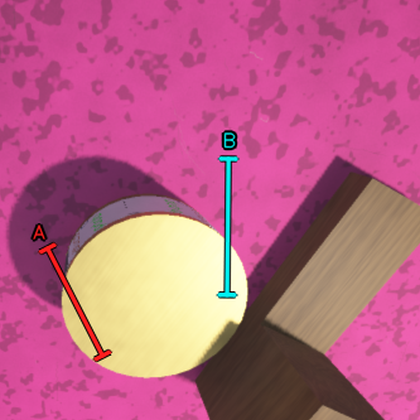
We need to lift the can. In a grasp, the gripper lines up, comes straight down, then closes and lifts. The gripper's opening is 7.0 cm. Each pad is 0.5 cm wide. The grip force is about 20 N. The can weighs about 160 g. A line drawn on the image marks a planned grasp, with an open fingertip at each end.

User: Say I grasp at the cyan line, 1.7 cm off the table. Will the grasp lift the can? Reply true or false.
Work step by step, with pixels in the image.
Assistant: Open fingertips: (228, 158) and (227, 294)
Way in: a finger hits the can at (242, 314).
Answer: false
